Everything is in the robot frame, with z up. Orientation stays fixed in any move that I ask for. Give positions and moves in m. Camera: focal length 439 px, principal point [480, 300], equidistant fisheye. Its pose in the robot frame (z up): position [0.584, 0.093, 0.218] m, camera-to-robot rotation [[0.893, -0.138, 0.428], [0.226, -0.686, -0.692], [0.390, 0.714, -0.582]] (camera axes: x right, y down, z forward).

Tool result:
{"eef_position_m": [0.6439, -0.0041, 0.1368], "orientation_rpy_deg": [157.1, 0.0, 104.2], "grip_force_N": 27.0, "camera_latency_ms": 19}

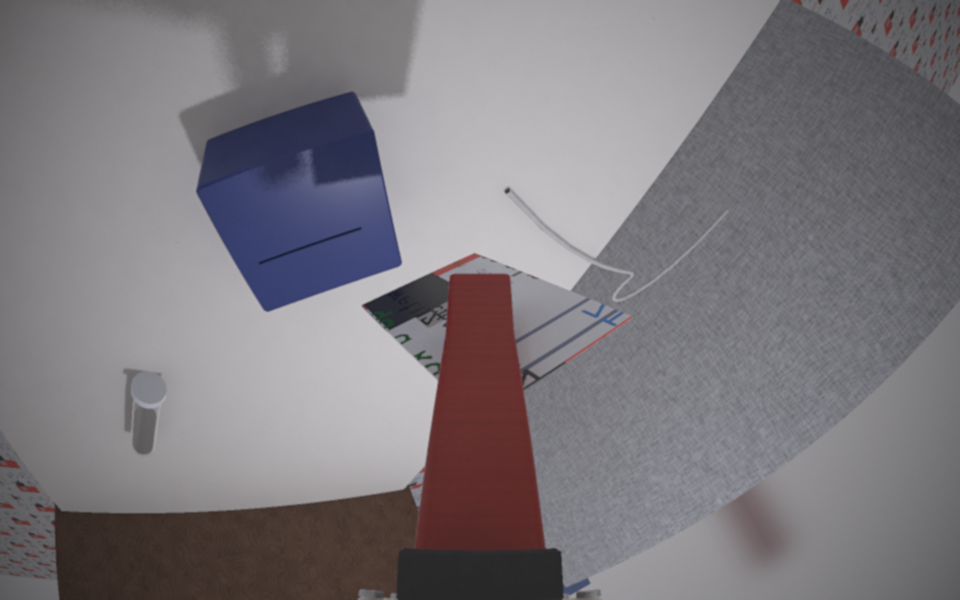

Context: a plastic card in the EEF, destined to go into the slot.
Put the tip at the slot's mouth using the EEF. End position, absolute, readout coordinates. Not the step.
[0.6039, -0.0225, 0.0865]
